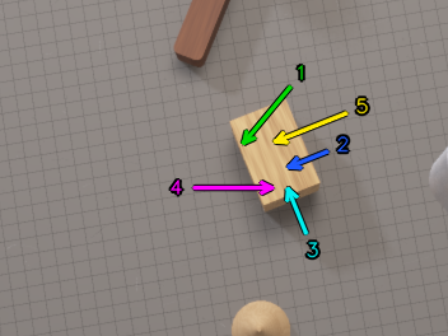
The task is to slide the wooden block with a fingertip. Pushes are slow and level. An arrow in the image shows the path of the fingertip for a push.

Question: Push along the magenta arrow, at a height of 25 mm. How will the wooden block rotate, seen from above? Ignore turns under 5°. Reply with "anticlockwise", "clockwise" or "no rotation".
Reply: anticlockwise
